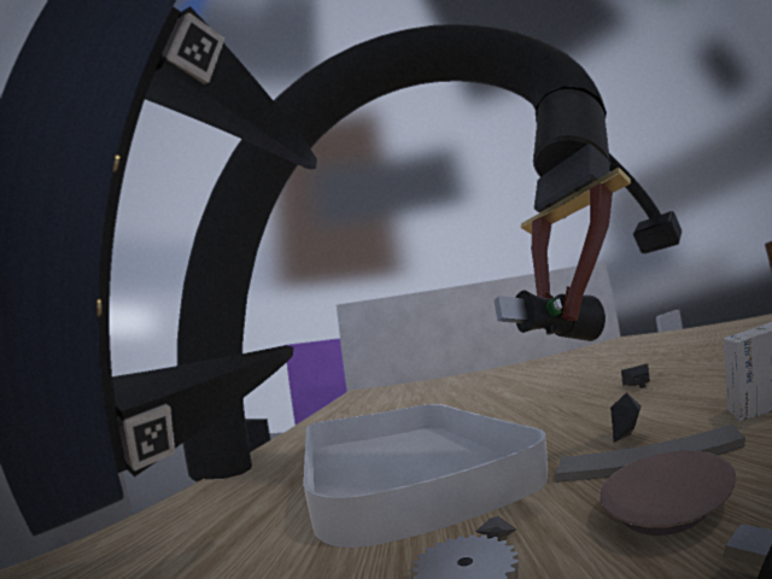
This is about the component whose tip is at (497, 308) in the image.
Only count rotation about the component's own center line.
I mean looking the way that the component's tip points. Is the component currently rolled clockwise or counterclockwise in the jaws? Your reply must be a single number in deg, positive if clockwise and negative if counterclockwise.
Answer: 18

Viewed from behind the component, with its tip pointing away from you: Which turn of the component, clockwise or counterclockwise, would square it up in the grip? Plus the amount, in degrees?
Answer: Counterclockwise, 18 deg

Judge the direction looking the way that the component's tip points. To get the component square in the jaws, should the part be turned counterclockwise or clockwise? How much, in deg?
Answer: Counterclockwise, 18 deg

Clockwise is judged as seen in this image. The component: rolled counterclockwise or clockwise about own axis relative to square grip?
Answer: Counterclockwise
